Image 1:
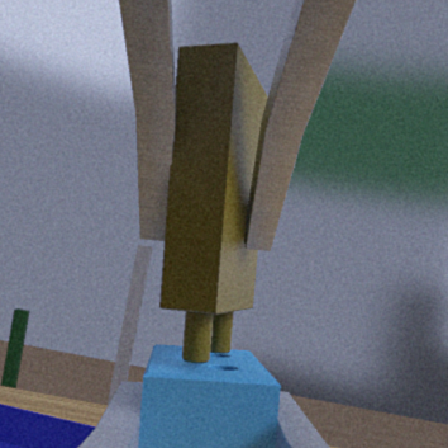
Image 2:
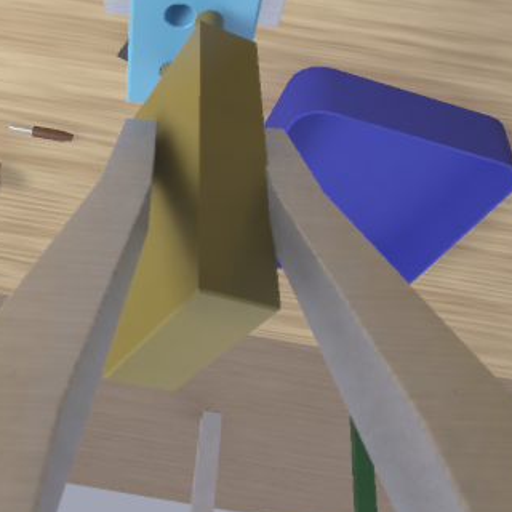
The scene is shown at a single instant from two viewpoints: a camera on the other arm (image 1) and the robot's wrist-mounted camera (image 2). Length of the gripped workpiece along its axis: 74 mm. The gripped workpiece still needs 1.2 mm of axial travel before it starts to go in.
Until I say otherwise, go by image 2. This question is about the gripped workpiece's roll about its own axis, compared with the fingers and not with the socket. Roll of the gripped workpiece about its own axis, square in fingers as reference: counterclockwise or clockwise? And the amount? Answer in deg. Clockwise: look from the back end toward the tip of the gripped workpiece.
22° clockwise

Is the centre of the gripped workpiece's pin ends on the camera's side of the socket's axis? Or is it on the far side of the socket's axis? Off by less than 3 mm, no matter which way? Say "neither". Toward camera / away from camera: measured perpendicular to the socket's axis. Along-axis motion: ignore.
neither

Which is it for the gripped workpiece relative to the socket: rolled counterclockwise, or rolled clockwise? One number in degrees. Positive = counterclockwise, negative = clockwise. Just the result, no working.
-22

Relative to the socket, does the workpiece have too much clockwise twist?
Yes.

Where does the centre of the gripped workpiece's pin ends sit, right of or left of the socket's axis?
right
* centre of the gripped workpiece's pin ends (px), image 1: (207, 356)
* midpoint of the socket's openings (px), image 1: (220, 360)
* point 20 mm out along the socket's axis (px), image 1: (226, 287)
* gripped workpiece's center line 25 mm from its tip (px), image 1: (215, 263)
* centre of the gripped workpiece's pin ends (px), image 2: (191, 45)
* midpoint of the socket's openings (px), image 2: (176, 45)
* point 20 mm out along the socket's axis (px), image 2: (174, 104)
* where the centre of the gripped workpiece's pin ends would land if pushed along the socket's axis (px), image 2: (191, 42)
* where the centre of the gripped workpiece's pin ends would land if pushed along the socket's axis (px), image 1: (207, 360)
